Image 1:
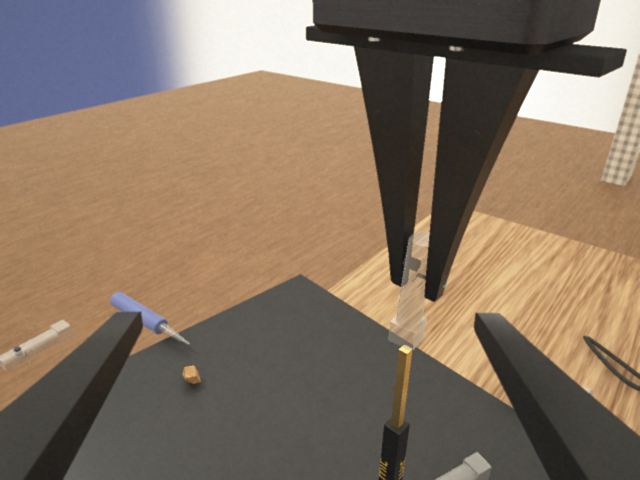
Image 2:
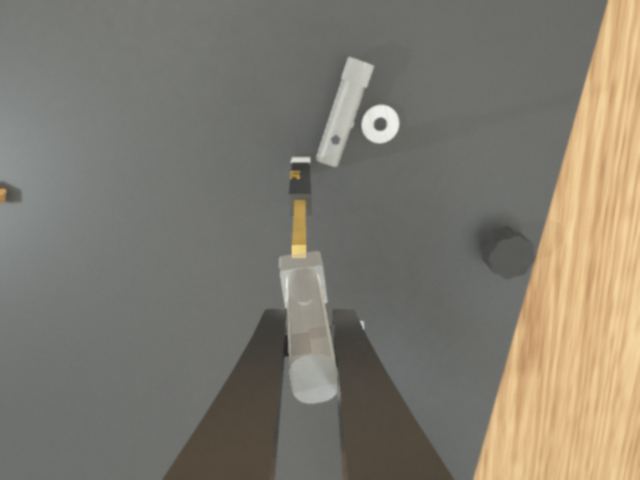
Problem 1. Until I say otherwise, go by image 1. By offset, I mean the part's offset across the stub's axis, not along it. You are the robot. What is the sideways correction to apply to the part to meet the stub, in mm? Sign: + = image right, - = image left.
+0.7 mm
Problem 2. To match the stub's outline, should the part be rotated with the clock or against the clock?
with
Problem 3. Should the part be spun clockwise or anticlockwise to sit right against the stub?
clockwise
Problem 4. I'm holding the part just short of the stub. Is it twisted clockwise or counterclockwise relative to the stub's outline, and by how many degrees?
Counterclockwise, 7 degrees.
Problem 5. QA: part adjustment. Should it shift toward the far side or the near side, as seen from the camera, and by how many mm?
Far side, 3.5 mm
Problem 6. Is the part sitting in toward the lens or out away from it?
in
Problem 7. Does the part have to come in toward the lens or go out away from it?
out
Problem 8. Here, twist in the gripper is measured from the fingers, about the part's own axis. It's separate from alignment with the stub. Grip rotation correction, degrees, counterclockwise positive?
-7°
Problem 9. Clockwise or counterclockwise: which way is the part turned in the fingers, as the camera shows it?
counterclockwise
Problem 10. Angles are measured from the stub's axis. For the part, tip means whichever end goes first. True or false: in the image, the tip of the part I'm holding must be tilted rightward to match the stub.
True
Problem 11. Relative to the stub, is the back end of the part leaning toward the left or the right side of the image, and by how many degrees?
Toward the right side, 3 degrees
